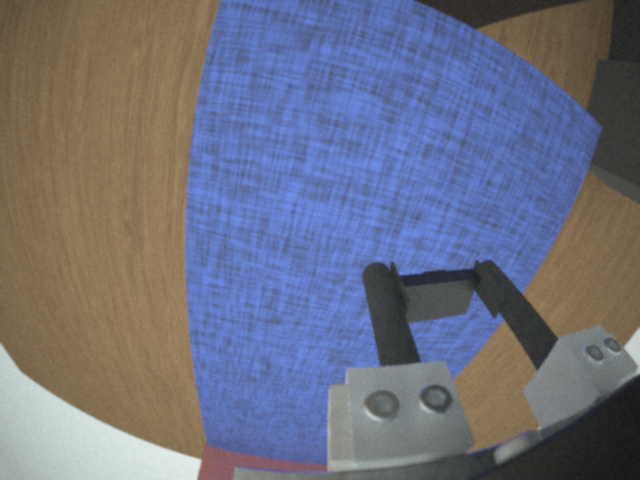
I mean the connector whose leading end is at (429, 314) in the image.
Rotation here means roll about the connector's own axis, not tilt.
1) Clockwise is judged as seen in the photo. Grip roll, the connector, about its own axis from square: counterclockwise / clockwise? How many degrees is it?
6° counterclockwise
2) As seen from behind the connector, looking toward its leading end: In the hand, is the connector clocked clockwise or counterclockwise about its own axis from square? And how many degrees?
6° counterclockwise
